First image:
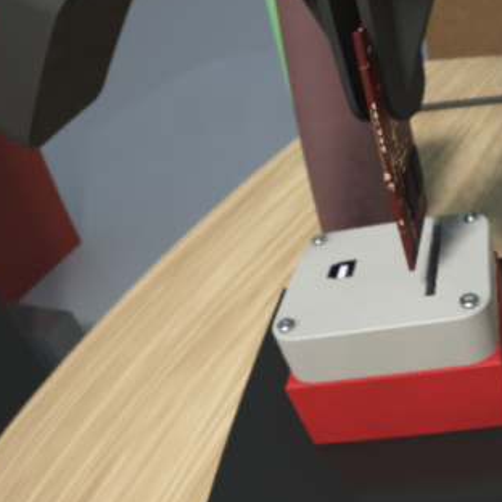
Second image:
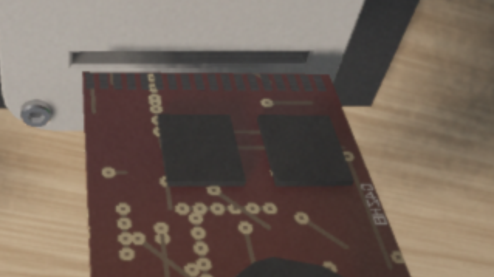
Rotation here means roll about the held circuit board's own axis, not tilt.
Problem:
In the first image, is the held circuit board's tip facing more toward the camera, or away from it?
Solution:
away

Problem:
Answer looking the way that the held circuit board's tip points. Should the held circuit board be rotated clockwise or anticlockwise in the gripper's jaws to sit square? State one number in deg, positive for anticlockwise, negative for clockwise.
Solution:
-17

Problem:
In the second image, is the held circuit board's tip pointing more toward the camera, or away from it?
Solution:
away

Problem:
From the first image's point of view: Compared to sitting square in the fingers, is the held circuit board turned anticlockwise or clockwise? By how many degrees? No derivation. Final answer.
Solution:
anticlockwise, 17°
